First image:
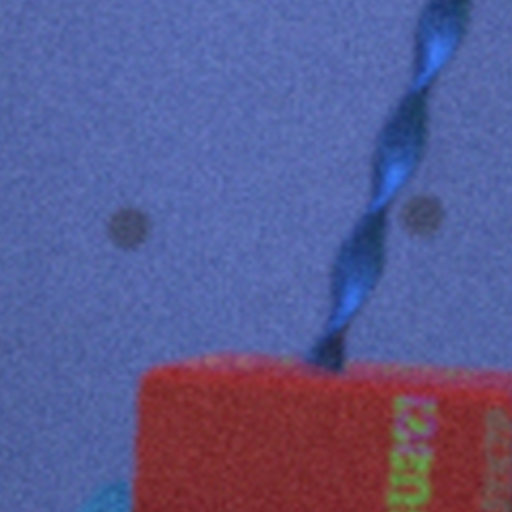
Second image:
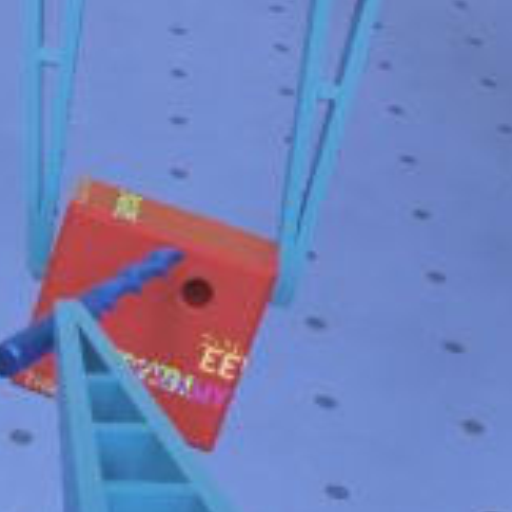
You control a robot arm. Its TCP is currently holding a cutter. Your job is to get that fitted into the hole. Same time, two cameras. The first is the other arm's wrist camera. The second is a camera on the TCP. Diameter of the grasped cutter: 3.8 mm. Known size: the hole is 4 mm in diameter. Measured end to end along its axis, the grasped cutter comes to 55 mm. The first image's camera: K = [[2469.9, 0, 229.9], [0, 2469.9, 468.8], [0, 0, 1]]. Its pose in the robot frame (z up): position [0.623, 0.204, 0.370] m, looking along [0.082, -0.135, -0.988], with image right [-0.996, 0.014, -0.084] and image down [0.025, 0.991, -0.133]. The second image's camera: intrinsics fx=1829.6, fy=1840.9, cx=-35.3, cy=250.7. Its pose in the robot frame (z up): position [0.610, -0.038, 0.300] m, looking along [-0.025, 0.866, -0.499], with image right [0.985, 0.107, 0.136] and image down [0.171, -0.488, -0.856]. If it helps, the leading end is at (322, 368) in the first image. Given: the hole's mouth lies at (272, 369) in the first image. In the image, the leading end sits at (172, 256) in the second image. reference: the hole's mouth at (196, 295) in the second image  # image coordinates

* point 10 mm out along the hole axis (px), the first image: (279, 241)
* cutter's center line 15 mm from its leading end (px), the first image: (387, 180)
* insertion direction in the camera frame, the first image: [-0.05, 0.99, 0.10]
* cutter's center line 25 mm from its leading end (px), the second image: (105, 298)
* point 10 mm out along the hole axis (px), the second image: (193, 317)
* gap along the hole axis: 0.6 mm
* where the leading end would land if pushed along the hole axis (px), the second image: (172, 255)
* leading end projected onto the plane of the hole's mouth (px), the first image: (322, 376)
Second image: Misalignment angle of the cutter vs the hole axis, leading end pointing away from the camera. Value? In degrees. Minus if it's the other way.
1
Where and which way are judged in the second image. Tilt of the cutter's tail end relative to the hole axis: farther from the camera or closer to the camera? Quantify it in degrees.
1 degree closer
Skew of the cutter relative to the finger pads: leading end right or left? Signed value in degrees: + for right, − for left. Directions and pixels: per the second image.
24
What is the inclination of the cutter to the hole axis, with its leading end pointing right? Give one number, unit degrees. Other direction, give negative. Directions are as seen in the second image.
16
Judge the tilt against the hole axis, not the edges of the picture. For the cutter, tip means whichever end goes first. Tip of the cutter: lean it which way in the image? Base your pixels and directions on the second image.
Left
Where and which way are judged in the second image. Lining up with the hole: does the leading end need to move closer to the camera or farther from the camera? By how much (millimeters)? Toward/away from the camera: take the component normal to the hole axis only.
4.8 mm farther
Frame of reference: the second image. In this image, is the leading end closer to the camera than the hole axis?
yes
